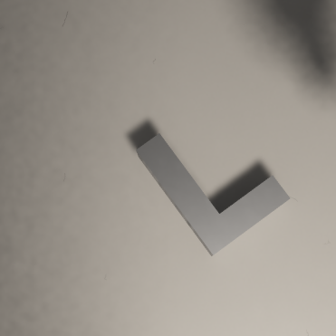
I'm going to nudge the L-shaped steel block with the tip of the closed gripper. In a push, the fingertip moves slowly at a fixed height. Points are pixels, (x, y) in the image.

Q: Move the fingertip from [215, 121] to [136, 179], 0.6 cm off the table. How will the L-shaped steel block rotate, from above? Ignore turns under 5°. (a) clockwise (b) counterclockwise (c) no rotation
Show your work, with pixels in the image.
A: In the image, it goes mostly left.
The center of mass is at [208, 200].
The push's line passes above the center of mass.
Pushing left, above the center of mass, turns it counterclockwise.
Answer: b
